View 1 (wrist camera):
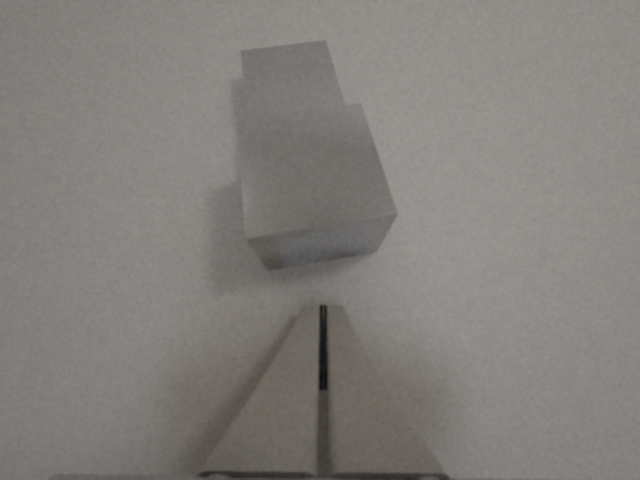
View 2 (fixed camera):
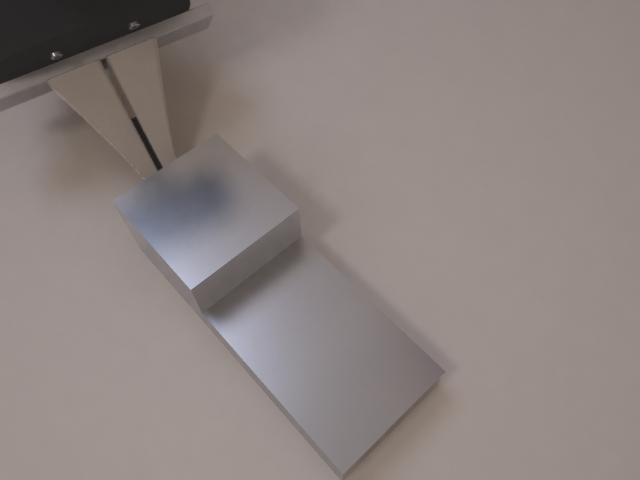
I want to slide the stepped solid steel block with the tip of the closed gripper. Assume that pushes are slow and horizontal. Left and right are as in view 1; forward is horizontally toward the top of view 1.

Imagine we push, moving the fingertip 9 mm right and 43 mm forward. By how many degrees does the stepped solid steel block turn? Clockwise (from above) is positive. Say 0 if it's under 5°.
-6
